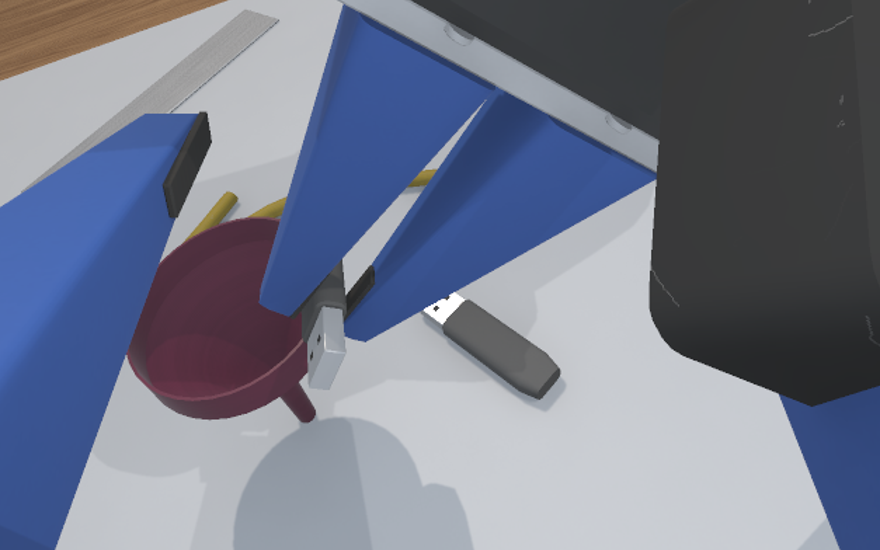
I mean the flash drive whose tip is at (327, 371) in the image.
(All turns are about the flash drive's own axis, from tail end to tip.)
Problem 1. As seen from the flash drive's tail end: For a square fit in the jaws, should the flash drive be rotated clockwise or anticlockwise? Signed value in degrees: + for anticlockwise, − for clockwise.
+12
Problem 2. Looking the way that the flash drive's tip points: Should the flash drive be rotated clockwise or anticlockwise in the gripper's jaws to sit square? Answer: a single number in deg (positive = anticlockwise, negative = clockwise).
+12
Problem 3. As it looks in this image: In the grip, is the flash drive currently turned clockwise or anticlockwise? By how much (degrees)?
12° anticlockwise
